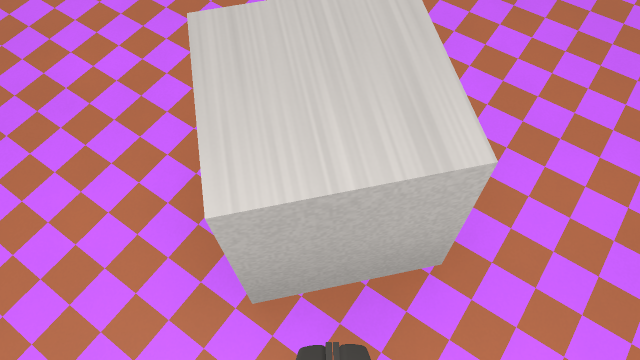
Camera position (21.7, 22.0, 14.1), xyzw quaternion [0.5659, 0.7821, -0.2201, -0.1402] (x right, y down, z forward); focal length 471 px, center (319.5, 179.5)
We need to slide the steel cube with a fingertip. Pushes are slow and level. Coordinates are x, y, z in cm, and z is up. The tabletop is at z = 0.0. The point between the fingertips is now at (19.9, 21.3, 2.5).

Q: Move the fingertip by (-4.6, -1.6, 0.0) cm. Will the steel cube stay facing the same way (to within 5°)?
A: Yes.

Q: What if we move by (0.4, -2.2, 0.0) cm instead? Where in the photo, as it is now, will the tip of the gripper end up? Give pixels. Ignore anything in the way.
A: (237, 345)

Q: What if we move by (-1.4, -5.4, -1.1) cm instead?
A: (170, 255)
